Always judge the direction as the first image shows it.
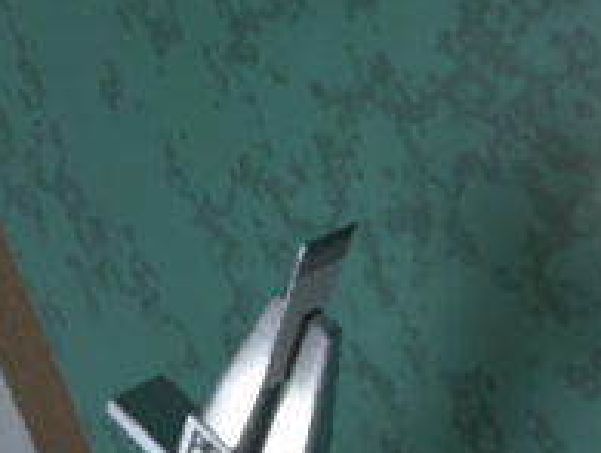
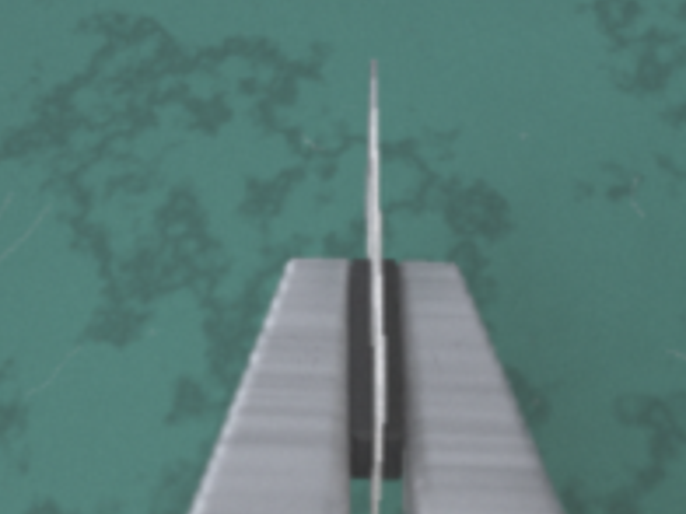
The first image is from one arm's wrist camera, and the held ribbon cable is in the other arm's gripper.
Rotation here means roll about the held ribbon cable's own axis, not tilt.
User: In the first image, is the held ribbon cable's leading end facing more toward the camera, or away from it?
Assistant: Toward

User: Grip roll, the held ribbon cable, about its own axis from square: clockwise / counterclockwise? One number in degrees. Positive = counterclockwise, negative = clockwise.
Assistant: 0

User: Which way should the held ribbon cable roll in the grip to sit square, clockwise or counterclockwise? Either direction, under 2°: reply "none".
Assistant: none
